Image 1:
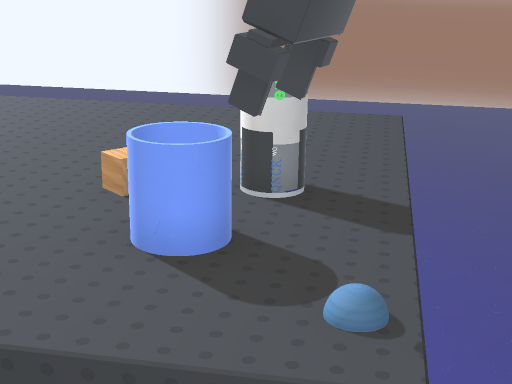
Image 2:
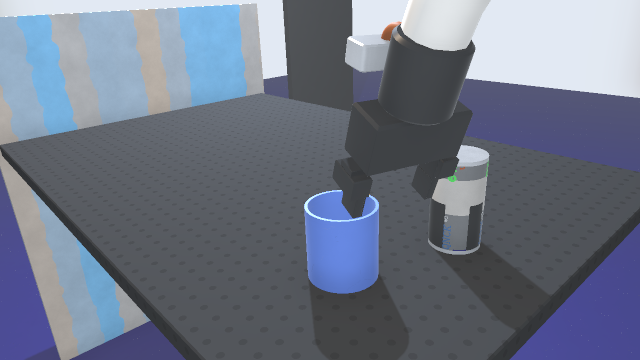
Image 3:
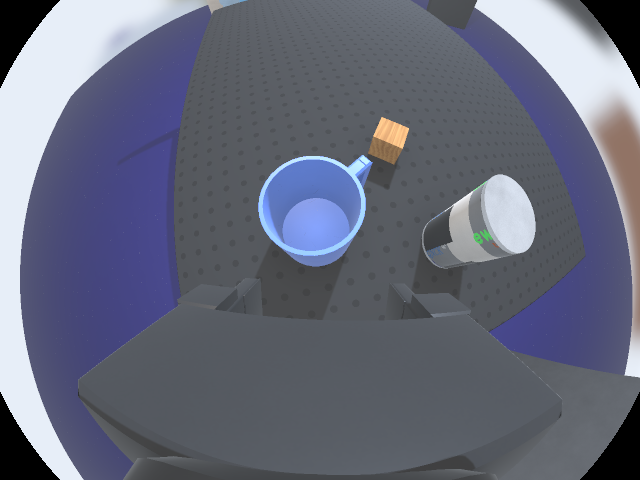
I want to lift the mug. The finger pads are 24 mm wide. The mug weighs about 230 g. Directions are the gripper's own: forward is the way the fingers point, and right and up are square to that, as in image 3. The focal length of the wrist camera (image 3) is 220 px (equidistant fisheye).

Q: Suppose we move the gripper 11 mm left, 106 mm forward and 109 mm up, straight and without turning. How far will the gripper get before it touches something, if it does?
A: About 64 mm
